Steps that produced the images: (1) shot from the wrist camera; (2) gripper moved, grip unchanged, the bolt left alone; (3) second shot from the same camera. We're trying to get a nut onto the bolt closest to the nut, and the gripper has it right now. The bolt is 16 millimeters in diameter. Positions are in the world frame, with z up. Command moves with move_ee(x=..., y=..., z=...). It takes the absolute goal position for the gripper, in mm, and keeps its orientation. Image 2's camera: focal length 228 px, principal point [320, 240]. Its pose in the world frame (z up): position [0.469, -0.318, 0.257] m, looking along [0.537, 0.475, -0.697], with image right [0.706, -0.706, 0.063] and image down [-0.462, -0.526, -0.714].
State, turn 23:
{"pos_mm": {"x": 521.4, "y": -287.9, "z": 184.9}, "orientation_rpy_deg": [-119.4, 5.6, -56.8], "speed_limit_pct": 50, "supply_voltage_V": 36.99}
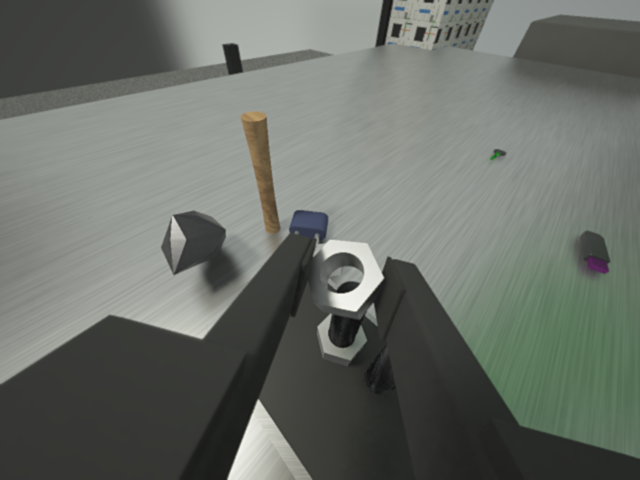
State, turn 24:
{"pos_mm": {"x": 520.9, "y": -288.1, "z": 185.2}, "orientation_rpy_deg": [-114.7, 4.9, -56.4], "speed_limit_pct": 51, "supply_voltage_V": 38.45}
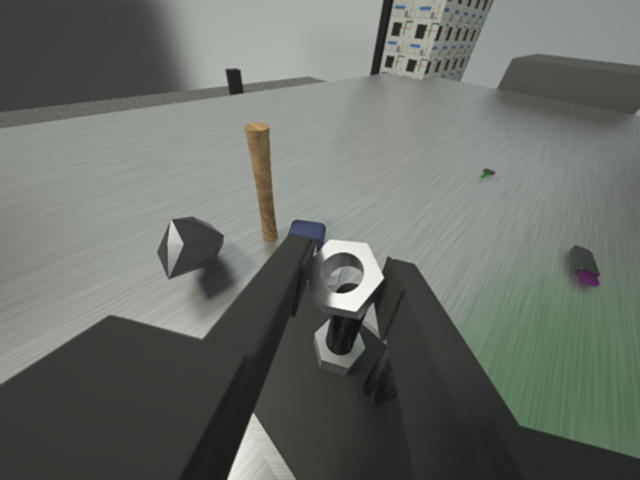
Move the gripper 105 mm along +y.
move_ee(x=520.9, y=-183.1, z=185.2)
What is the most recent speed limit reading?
51%
